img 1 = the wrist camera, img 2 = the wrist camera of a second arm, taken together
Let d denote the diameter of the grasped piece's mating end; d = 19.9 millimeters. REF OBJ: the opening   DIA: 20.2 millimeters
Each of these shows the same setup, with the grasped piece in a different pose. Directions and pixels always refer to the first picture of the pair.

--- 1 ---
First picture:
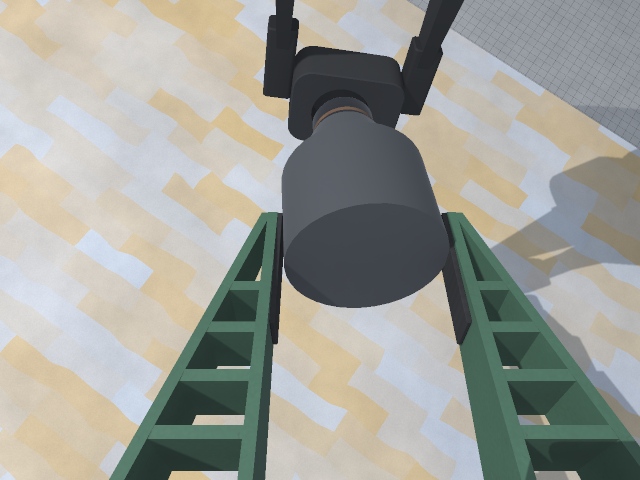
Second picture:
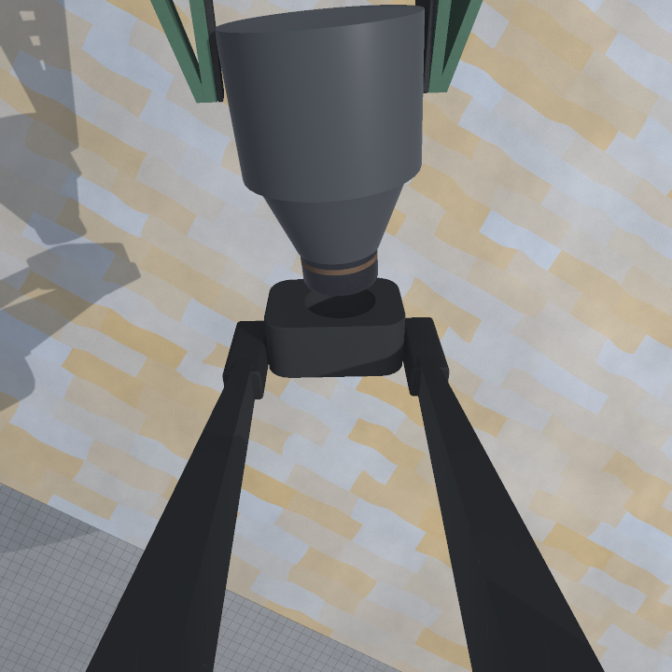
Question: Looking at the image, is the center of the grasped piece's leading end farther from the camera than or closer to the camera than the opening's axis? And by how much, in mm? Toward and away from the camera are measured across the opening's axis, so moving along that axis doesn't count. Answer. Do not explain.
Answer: 3.9 mm closer
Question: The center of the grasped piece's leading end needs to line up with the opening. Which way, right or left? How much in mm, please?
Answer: 0.6 mm left
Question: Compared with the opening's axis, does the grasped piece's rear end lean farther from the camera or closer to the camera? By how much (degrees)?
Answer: 2.8 deg closer

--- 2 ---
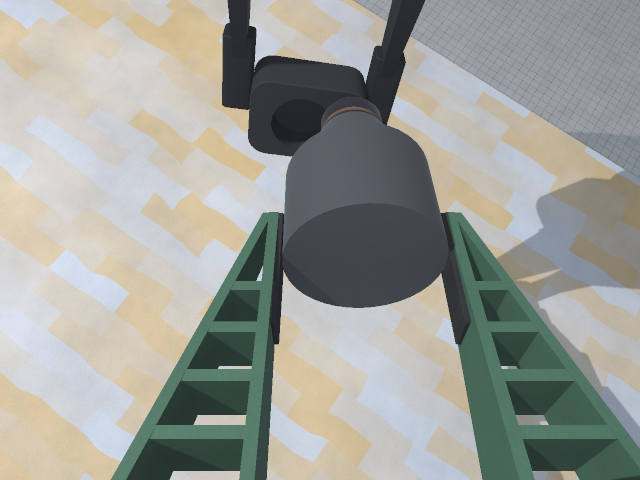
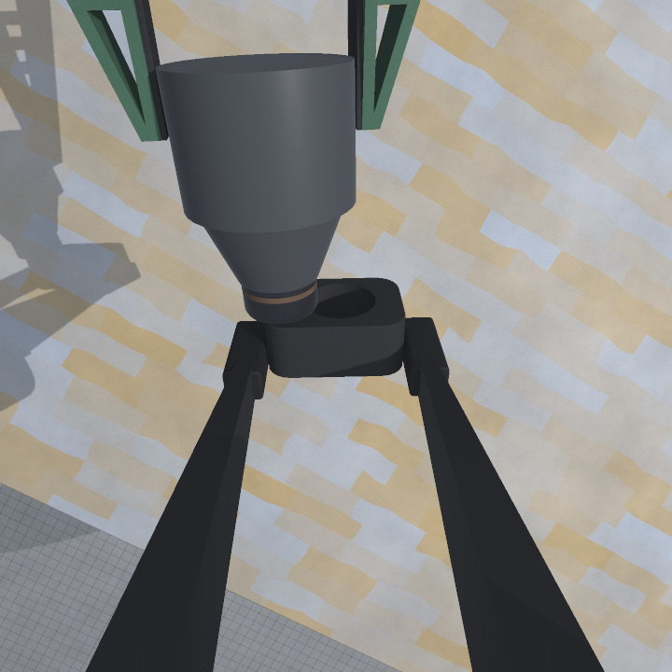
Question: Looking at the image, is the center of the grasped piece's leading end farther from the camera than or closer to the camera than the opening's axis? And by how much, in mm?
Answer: 1.8 mm closer
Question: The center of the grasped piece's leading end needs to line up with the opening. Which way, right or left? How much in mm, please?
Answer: 16.6 mm left
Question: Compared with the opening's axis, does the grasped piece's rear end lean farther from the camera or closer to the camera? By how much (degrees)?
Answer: 0.1 deg closer
